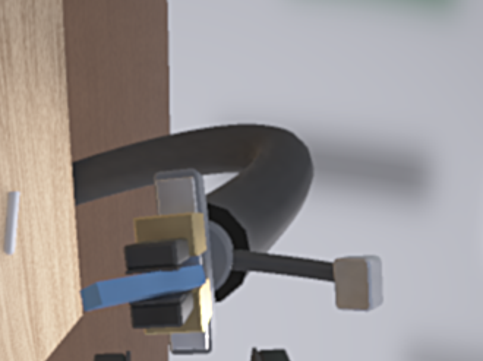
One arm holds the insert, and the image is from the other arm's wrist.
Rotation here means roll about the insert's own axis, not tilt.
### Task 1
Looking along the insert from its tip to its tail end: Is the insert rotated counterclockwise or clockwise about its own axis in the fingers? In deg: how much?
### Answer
Counterclockwise, 16°

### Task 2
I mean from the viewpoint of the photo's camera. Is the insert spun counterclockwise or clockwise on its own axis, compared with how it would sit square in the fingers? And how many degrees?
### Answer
Counterclockwise, 16°

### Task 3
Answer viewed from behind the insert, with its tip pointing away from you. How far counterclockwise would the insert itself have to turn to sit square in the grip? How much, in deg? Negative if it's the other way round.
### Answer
16

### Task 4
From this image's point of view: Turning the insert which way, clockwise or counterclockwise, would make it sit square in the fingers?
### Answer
Clockwise
